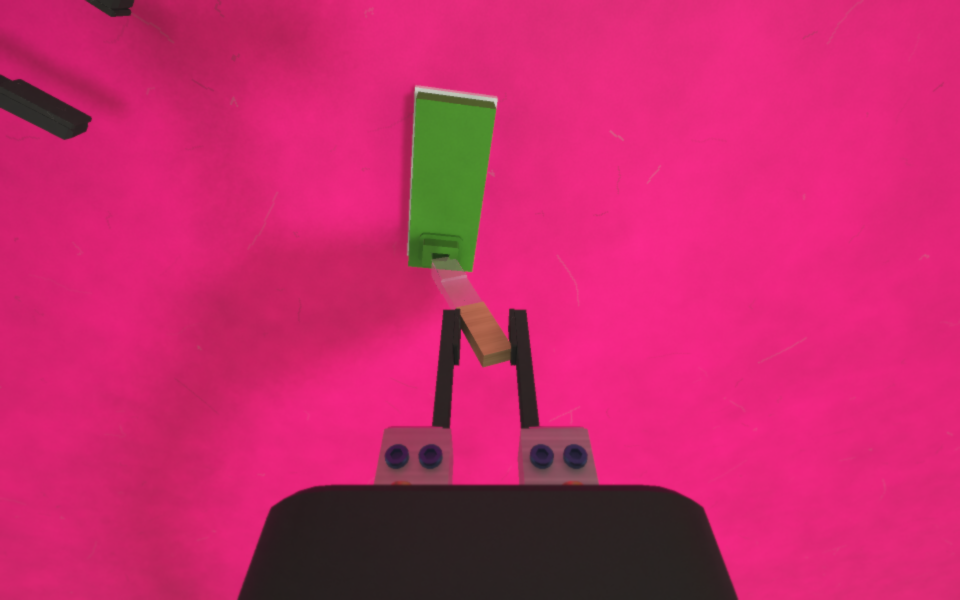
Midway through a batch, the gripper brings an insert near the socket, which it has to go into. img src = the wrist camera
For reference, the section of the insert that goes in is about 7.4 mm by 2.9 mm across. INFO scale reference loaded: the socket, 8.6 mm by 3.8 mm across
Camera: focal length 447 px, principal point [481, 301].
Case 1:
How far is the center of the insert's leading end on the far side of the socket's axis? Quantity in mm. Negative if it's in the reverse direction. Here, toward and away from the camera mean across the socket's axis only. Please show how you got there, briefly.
Leading end at [439, 260], socket at [439, 257]
Gap along the axis ≈ 16.7 mm
Pushed straight in, it lands at [440, 241]
Its miss has a component of 16.1 px nearer to the camera
Scale that way ≈ 1.97 px/mm
Offset = 16.1 / 1.97 = 8.2 mm
Final answer: -8.2
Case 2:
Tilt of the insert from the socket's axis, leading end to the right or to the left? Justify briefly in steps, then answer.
Leading end at [439, 260]
50 mm back along its center line: [488, 342]
If it were straight, that would be at [436, 342]
The difference has a component of 53.5 px to the right
At about 3.08 px/mm, that's 53.5 / 3.08 = 17.4 mm
Its back end leans asin(17.4 / 50) = 20° that way, so its leading end points to the left
Final answer: Left
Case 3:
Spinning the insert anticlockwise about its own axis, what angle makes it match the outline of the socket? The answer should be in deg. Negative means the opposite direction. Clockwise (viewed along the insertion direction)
-4
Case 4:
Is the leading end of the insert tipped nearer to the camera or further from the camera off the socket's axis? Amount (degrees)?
Nearer, 2°
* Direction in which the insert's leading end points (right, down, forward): [-0.39, -0.60, 0.70]
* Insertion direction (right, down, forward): [-0.05, -0.59, 0.80]
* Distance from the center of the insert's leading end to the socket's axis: 8.2 mm
